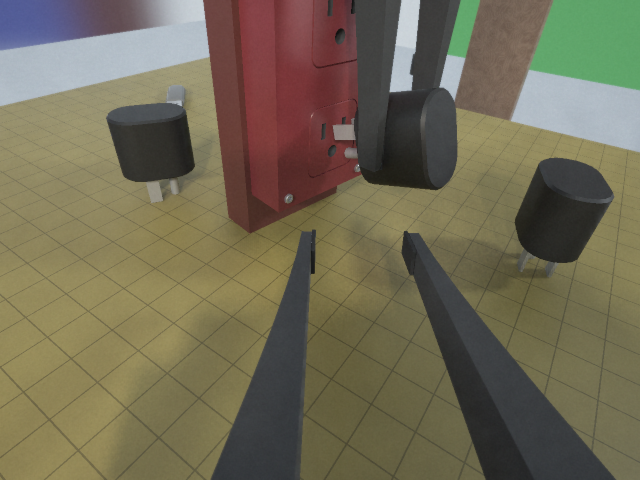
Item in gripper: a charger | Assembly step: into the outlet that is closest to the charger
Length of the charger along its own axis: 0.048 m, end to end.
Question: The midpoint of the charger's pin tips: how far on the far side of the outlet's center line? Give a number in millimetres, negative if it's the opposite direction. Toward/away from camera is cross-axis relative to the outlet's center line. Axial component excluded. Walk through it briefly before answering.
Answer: Tip at (345, 140), outlet at (332, 139)
Gap along the axis ≈ 4.0 mm
Pushed straight in, it lands at (339, 137)
Its miss has a component of 4.9 px further from the camera
Scale that way ≈ 1.36 px/mm
Offset = 4.9 / 1.36 = 3.6 mm
=> 3.6

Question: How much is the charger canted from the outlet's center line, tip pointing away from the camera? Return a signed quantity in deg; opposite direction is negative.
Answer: 7

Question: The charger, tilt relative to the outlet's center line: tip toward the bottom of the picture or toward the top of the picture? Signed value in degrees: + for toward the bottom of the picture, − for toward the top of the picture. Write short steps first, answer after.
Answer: Tip at (345, 140)
30 mm back along its center line: (401, 140)
If it were straight, that would be at (397, 164)
The difference has a component of 22.8 px toward the top of the picture
At about 2.54 px/mm, that's 22.8 / 2.54 = 9.0 mm
Its rear end leans asin(9.0 / 30) = 17° that way, so its tip points toward the bottom of the picture
=> 17

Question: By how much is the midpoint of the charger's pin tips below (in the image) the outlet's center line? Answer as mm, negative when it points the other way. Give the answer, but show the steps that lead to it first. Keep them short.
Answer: Tip at (345, 140), outlet at (332, 139)
Gap along the axis ≈ 4.0 mm
Pushed straight in, it lands at (339, 137)
Its miss has a component of 3.9 px toward the top of the picture
Scale that way ≈ 2.25 px/mm
Offset = 3.9 / 2.25 = 1.7 mm
=> -1.7
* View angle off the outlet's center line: 51 degrees
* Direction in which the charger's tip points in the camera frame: [-0.71, -0.18, 0.68]
